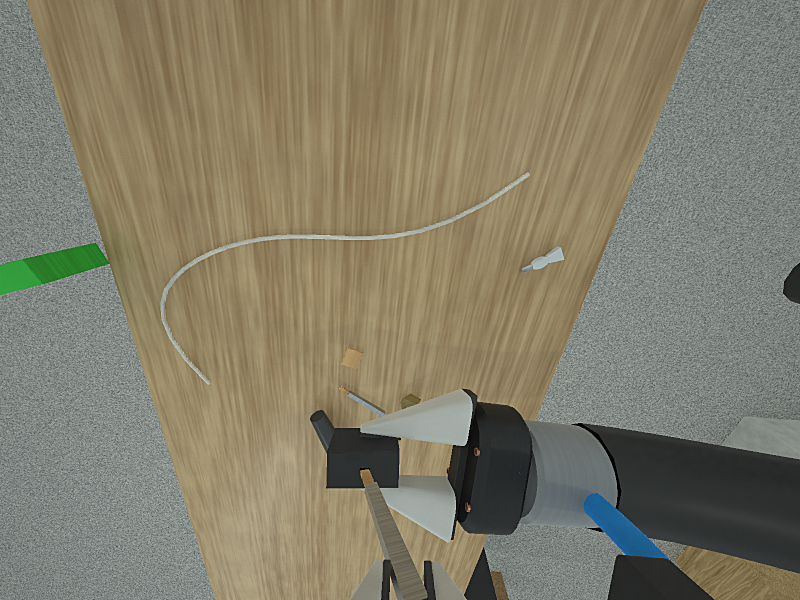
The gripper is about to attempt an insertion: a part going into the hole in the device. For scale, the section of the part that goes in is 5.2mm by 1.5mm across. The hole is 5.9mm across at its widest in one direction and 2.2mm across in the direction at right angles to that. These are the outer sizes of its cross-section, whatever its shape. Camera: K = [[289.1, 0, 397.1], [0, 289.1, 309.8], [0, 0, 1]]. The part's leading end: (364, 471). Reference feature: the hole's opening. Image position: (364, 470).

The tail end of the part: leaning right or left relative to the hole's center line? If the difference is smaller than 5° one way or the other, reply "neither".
right
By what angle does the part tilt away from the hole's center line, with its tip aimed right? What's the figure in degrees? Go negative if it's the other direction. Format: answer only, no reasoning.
-15
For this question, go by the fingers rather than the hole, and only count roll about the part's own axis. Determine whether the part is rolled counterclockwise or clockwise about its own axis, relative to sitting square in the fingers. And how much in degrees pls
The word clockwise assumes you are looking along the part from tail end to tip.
0°
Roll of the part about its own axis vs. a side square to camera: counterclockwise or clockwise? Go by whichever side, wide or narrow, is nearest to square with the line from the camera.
clockwise
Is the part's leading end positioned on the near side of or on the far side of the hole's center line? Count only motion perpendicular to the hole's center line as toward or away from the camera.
near side
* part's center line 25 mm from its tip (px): (375, 500)
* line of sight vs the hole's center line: 31°
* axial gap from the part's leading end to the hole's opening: 7.4 mm
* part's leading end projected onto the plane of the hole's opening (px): (365, 463)
